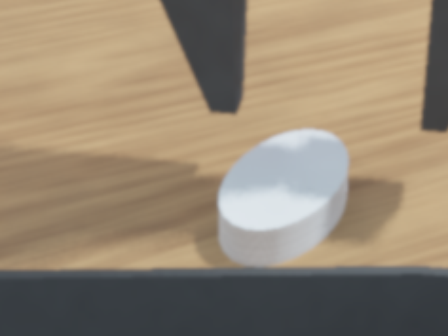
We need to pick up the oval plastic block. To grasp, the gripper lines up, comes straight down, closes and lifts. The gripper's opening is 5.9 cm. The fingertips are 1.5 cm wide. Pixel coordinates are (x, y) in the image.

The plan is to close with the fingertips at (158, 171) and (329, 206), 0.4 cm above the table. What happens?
A finger hits the oval plastic block on the way in.
